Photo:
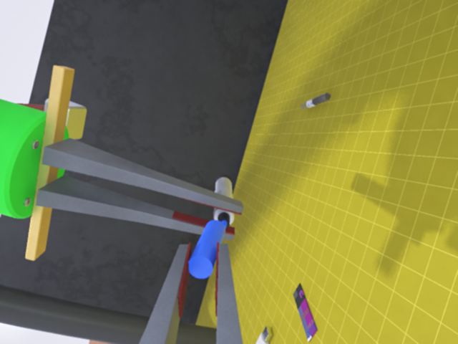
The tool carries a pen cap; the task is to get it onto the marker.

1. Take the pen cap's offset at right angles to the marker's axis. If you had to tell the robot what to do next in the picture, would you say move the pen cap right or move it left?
I'd say move it right.
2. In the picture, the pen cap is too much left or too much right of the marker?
Too much left
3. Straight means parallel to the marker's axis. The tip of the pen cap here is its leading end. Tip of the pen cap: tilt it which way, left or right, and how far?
9° to the left
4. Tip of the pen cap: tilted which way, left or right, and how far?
9° to the right
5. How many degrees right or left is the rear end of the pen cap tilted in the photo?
9° left.
